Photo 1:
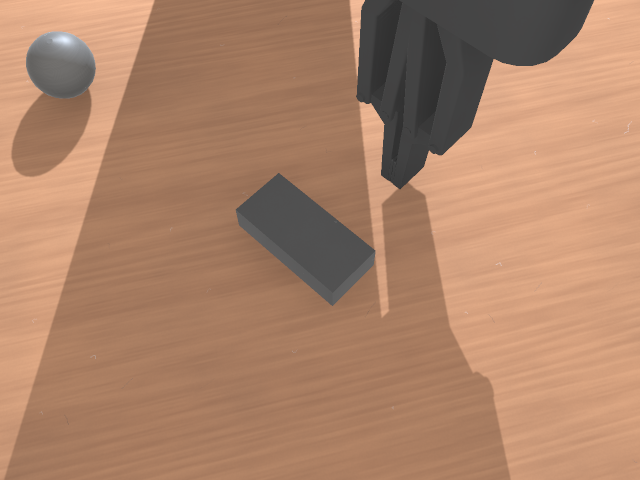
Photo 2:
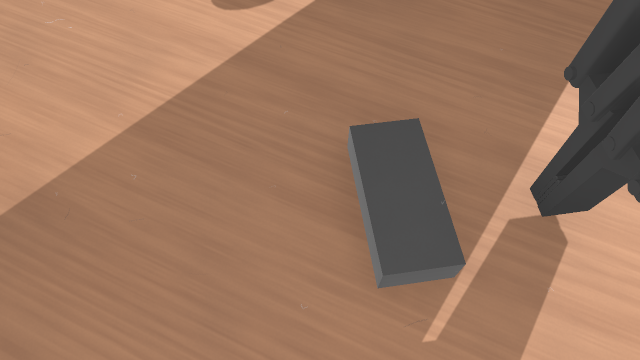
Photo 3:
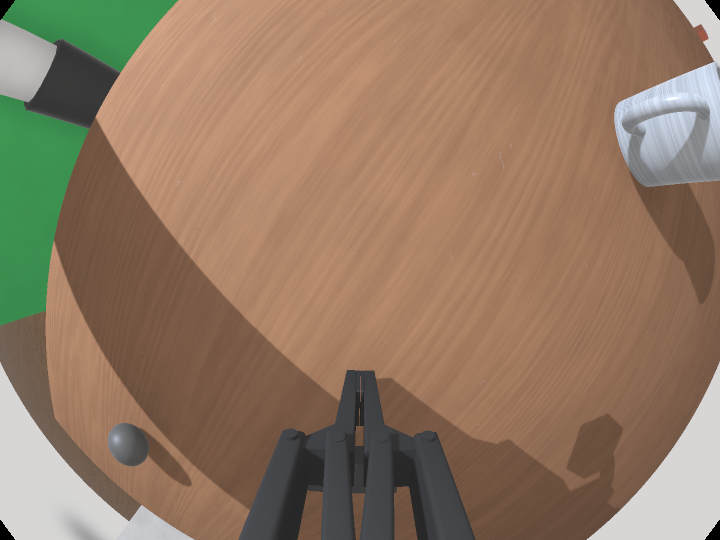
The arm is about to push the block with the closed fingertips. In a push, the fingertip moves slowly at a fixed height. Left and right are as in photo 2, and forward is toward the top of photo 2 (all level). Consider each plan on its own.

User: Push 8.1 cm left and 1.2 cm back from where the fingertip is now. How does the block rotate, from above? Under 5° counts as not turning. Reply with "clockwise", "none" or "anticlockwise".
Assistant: clockwise

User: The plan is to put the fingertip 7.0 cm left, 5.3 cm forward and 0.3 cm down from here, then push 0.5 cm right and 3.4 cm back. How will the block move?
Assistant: It slides along with almost no turn.

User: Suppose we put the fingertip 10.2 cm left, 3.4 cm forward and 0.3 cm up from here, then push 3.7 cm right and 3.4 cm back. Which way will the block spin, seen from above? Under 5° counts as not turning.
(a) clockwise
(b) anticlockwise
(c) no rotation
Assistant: a

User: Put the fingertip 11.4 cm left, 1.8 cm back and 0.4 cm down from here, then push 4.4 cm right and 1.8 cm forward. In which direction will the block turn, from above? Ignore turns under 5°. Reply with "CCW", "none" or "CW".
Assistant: none

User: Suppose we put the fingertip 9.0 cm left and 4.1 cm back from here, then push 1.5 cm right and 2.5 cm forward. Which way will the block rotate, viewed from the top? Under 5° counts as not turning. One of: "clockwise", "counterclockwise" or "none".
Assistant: counterclockwise

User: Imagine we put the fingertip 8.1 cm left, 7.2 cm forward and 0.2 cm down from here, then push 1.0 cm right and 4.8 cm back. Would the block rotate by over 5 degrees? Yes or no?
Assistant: No
